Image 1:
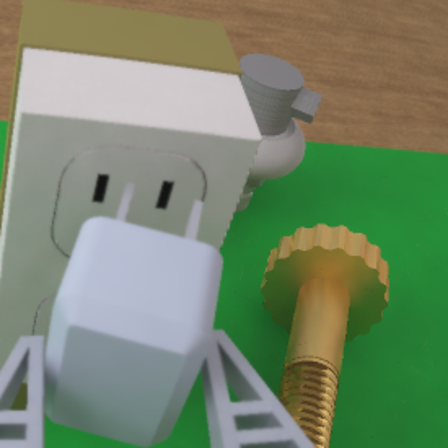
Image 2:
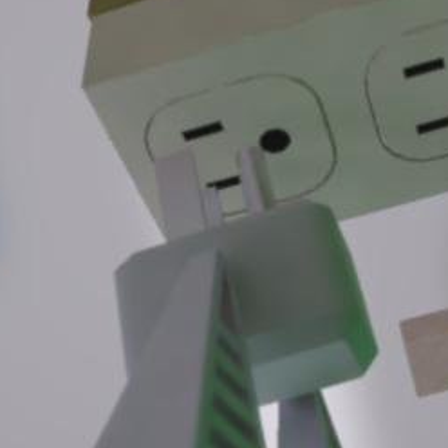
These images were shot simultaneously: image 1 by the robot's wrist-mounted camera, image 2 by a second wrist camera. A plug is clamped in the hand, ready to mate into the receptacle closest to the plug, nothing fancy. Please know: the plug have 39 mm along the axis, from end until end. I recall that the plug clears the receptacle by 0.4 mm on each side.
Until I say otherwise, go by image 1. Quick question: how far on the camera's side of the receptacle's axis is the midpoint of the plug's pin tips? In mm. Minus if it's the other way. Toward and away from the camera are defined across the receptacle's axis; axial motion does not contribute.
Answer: 2
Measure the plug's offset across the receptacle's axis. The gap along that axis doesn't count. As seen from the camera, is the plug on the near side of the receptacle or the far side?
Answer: near
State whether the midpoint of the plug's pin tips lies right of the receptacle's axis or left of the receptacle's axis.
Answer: Right
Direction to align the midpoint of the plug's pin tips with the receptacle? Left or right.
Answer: Left
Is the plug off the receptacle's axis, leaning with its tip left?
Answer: No
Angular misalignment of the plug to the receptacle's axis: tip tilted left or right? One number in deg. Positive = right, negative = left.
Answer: 16
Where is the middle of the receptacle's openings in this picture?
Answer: (127, 211)
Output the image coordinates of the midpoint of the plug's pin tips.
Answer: (156, 222)
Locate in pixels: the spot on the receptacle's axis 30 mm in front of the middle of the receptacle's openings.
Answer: (141, 329)
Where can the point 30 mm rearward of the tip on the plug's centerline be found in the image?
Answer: (124, 346)
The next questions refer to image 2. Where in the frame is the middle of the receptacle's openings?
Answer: (242, 150)
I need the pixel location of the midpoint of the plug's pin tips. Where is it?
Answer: (215, 164)
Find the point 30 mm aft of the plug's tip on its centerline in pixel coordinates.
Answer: (249, 328)
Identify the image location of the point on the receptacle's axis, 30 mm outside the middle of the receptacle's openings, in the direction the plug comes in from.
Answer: (254, 280)
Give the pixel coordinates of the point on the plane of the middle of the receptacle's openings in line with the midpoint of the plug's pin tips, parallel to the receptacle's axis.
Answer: (213, 138)
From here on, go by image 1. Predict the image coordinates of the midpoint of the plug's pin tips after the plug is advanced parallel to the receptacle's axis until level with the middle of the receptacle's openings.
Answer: (152, 199)
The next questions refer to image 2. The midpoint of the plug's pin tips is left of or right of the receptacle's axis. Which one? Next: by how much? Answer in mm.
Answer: Left, 5 mm
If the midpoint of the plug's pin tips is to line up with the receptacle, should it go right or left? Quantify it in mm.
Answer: Right, 5 mm
